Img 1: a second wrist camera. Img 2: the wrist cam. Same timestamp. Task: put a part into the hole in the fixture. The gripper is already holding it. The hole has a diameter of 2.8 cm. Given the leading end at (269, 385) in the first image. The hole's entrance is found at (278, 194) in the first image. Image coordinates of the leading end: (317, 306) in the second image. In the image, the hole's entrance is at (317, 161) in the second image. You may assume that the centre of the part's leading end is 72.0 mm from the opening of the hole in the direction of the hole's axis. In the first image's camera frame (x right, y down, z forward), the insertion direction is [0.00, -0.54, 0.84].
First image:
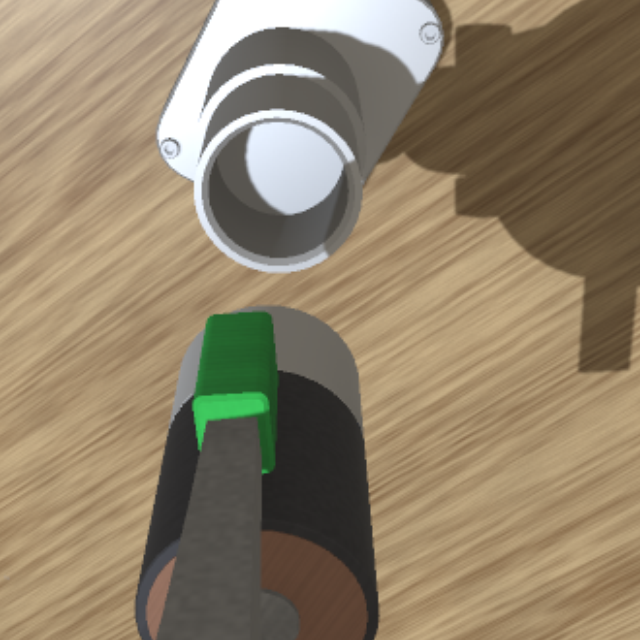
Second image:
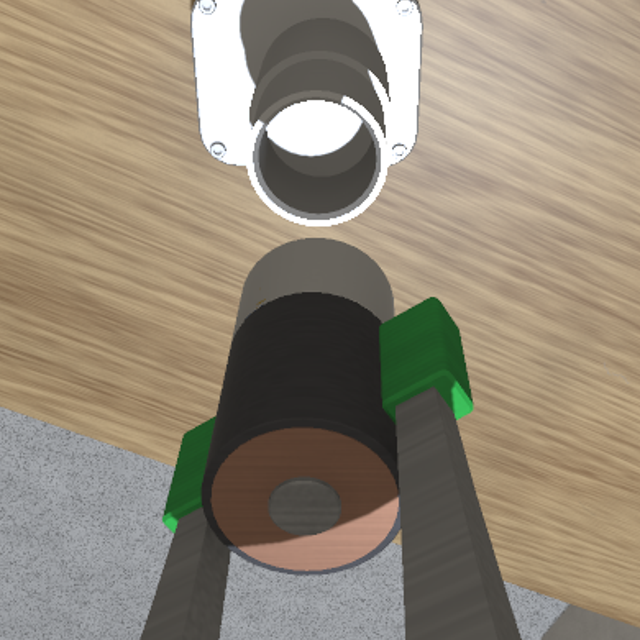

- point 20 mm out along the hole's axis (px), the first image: (276, 232)
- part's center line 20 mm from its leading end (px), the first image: (265, 462)
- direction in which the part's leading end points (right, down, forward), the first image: [0.00, -0.54, 0.84]
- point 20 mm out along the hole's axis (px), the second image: (314, 194)
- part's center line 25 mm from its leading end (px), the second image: (312, 389)
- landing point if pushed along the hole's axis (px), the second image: (327, 155)
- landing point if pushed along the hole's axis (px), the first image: (278, 207)

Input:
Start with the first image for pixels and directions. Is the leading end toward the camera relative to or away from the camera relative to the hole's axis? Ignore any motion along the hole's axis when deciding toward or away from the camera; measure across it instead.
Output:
away

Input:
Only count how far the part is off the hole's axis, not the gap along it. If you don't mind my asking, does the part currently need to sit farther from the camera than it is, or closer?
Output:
closer

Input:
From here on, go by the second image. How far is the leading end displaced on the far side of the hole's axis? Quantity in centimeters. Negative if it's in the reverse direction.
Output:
-0.15

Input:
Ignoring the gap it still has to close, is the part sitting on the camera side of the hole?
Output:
Yes
